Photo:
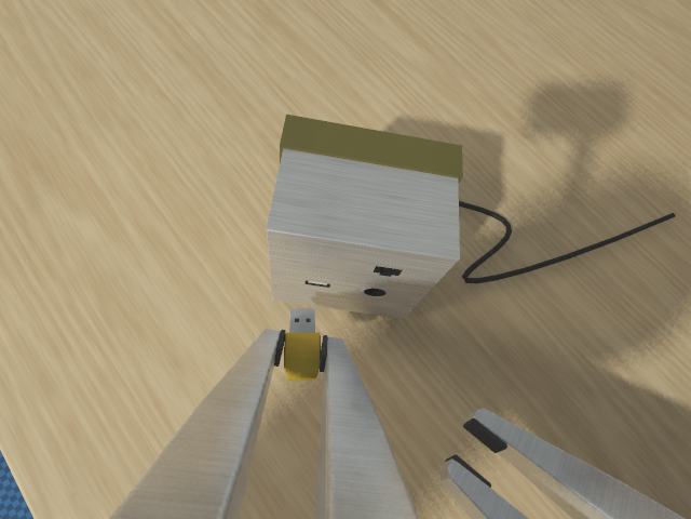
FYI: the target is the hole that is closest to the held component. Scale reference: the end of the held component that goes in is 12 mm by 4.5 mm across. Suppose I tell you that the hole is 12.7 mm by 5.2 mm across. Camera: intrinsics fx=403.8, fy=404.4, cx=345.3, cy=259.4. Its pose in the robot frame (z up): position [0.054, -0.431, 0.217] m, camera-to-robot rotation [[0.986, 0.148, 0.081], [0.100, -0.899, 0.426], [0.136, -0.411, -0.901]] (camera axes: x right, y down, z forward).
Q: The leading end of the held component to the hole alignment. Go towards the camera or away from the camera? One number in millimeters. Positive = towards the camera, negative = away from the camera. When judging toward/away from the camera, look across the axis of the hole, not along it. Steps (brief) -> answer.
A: Leading end at (302, 310), hole at (317, 284)
Gap along the axis ≈ 15.0 mm
Pushed straight in, it lands at (306, 281)
Its miss has a component of 1.2 px towards the camera
Scale that way ≈ 0.73 px/mm
Offset = 1.2 / 0.73 = 1.6 mm
Answer: -1.6
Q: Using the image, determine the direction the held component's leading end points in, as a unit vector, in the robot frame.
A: [-0.14, 0.99, 0.00]
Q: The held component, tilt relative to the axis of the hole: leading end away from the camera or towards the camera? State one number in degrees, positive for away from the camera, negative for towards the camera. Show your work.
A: If it were straight, the held component would be seen about 73° from end-on
It's seen about 73° from end-on
Its back end leans 73 - 73 = 0°
Answer: 0
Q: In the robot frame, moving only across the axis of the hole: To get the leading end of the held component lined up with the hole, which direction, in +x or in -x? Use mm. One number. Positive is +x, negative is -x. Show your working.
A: Move right ≈ 5.5 mm, along [1.00, 0.00, 0.01]
Move away from the camera ≈ 1.6 mm, along [0.01, 0.00, -1.00]
x: 5.5 × 1.0 + 1.6 × 0.01 = 5.5 mm
Answer: 5.5
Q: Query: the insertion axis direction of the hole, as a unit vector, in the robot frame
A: [0.00, 1.00, 0.00]
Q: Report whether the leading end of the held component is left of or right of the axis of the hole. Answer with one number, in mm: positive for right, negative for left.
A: -5.5
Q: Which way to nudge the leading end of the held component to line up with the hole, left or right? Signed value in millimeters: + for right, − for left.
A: 5.5
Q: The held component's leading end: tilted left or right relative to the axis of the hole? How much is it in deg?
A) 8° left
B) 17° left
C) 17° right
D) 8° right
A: A
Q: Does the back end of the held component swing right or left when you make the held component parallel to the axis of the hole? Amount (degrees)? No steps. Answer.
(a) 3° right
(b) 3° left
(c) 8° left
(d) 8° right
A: c
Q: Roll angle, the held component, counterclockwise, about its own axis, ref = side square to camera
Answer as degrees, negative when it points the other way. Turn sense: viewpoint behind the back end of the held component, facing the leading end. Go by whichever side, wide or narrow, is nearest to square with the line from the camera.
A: -2
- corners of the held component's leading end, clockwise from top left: (290, 308), (315, 308), (314, 311), (289, 311)
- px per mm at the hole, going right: 2.0
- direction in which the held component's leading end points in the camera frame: [-0.03, -0.91, 0.41]
